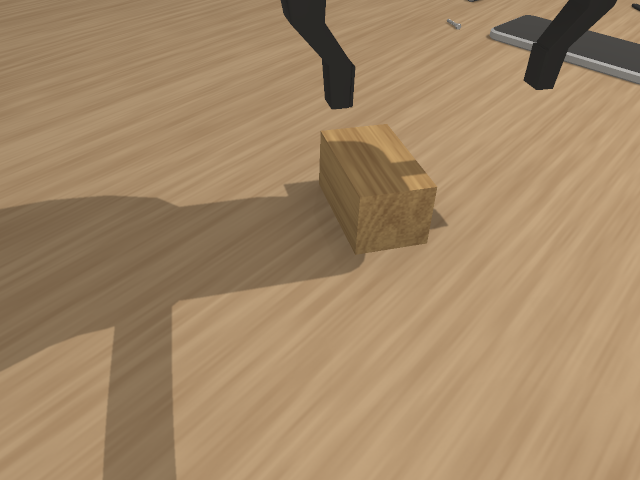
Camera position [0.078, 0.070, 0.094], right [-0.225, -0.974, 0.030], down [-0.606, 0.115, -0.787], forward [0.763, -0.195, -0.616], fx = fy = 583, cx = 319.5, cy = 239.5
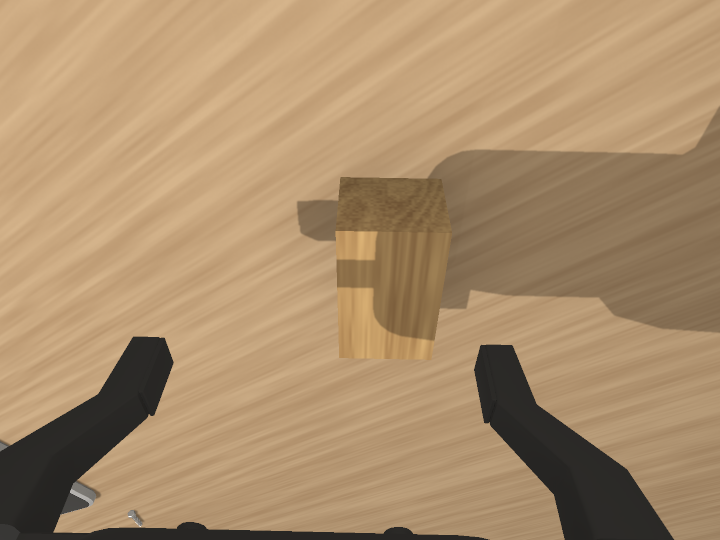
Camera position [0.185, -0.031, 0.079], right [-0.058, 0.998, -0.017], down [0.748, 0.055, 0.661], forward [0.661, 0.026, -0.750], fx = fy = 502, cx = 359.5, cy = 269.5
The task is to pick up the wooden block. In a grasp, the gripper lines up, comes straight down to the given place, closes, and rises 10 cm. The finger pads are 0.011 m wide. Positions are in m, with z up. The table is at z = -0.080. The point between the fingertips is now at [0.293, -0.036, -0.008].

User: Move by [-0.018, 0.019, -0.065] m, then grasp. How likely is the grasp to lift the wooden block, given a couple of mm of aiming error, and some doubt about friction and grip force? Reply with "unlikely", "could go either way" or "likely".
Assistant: could go either way

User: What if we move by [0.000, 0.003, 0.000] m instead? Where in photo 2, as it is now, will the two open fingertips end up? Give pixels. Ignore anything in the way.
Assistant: [180, 350] and [487, 357]

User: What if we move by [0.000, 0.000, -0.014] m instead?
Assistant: [184, 313] and [469, 319]

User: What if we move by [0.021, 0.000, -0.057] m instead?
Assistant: [224, 268] and [442, 273]

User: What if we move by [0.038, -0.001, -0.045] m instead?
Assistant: [219, 323] and [434, 327]
